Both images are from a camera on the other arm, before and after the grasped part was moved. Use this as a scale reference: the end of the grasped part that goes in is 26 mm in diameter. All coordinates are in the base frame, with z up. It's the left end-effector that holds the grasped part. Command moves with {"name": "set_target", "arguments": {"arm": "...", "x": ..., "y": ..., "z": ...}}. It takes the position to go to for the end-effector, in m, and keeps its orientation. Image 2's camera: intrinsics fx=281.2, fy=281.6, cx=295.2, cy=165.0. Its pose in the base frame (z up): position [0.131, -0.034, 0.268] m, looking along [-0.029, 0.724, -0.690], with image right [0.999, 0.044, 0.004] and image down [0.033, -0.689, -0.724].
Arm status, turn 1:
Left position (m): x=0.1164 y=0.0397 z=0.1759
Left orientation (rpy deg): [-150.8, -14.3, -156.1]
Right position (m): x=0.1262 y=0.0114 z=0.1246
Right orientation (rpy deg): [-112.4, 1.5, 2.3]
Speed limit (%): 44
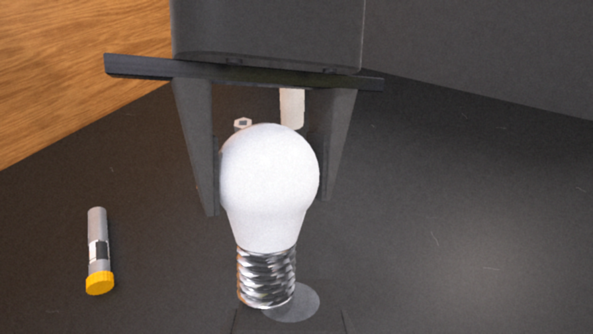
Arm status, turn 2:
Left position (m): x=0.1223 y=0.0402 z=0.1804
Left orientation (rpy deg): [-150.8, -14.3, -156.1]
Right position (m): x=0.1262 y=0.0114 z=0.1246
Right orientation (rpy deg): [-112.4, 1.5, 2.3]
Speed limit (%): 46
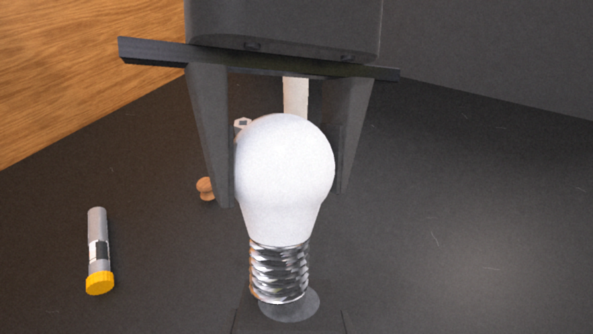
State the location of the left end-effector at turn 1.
x=0.1164 y=0.0397 z=0.1759

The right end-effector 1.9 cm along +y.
{"name": "set_target", "arguments": {"arm": "right", "x": 0.1262, "y": 0.0304, "z": 0.1246}}
